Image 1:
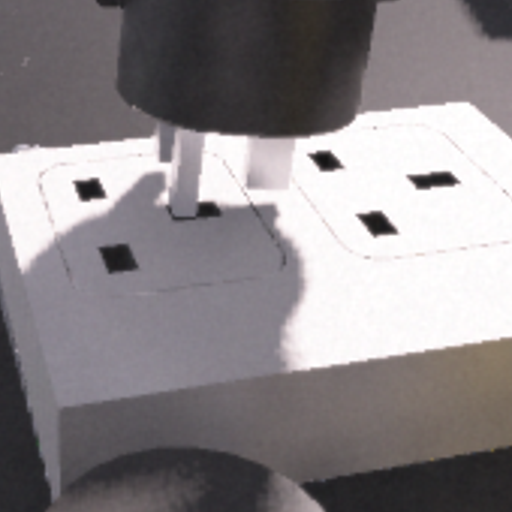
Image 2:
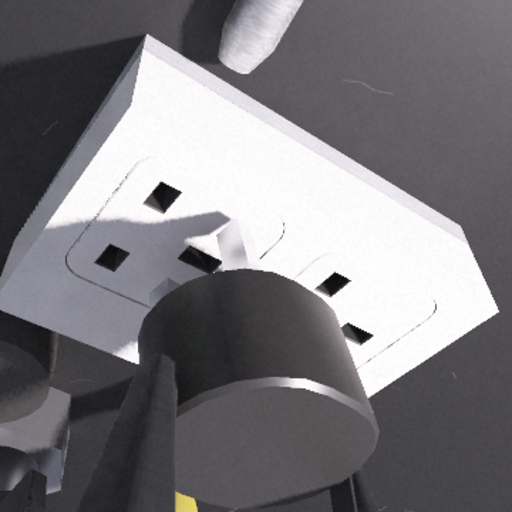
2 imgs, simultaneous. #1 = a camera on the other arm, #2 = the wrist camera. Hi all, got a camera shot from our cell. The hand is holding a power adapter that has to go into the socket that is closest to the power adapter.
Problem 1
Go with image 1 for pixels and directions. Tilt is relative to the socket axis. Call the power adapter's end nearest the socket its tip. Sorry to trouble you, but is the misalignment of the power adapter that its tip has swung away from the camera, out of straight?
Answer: No
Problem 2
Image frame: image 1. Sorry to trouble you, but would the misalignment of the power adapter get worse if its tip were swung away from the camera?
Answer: No
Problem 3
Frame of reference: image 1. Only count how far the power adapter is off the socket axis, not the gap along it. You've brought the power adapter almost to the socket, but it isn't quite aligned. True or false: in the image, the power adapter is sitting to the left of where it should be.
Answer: False
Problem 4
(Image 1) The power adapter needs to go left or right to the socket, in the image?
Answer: Left
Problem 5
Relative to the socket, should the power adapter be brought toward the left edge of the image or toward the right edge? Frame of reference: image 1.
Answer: It should be brought toward the left edge.
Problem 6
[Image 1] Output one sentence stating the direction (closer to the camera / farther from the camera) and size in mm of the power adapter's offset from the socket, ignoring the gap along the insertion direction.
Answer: The power adapter is 6.4 mm farther from the camera.
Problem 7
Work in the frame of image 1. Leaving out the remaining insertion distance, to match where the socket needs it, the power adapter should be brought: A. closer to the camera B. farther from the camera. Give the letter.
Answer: A
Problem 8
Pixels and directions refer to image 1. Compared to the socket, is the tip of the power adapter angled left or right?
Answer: Left.
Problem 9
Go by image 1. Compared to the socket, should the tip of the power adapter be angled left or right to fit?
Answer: Right.
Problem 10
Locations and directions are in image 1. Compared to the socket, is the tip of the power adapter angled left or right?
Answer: Left.
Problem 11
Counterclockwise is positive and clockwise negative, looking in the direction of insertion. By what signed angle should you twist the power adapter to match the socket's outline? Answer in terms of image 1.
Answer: +10°
